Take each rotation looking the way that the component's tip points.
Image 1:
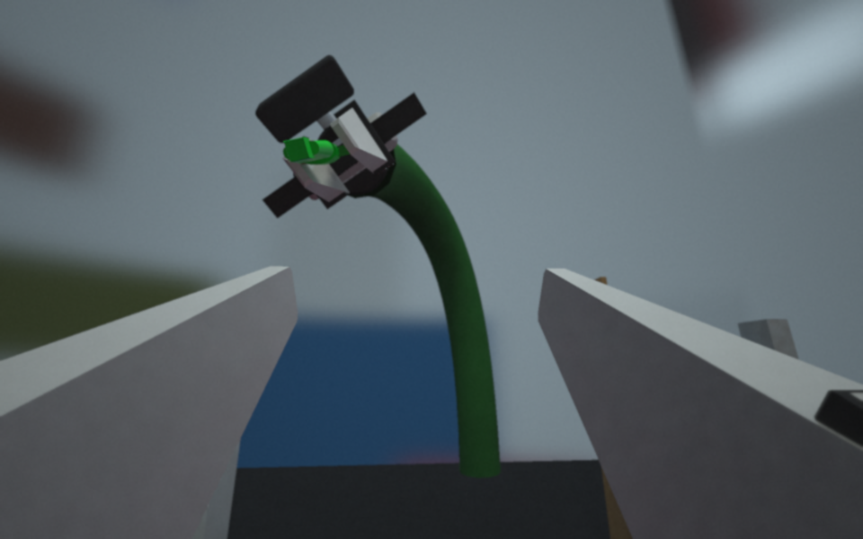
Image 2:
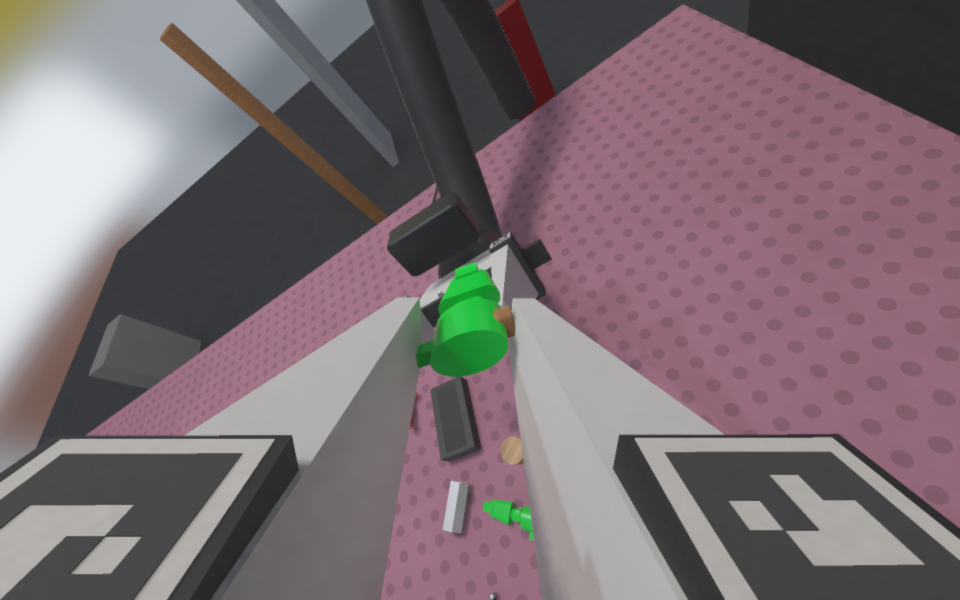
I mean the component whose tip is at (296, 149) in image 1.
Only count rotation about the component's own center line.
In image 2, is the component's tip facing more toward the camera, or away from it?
away

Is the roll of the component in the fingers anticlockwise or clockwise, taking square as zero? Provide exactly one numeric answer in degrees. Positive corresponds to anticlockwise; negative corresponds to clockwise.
21

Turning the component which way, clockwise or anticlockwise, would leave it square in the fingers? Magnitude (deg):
clockwise, 21°
